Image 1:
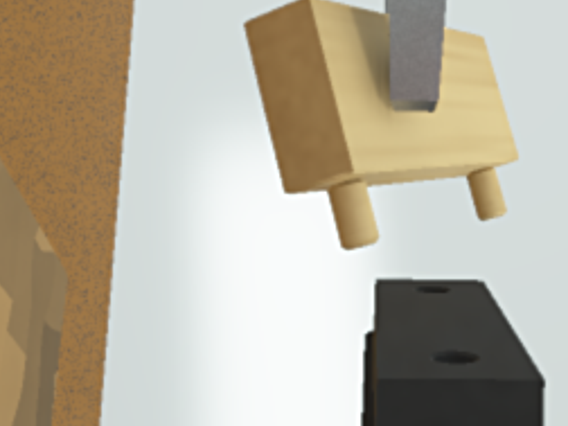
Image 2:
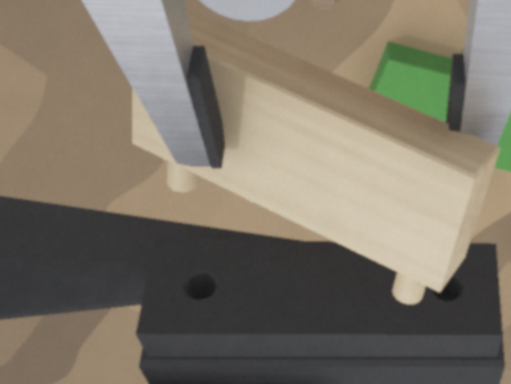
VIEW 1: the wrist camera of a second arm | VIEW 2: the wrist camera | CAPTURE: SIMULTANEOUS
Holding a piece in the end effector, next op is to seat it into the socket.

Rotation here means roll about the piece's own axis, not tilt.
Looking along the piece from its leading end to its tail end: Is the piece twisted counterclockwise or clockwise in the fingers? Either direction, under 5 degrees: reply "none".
Counterclockwise

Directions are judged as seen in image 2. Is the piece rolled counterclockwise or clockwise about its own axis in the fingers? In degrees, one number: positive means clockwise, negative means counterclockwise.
26.8

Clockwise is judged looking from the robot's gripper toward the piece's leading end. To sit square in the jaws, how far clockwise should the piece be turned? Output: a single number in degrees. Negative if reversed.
-26.8

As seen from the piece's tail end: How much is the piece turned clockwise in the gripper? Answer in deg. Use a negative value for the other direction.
26.8
